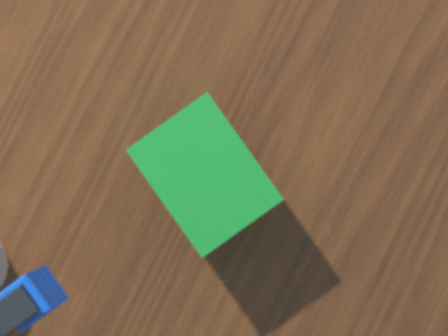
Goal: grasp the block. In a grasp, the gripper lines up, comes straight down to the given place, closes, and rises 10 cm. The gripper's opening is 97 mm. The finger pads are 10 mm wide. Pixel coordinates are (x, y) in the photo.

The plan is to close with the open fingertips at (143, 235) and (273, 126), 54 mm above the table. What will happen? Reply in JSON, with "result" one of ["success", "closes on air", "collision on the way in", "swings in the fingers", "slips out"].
{"result": "closes on air"}
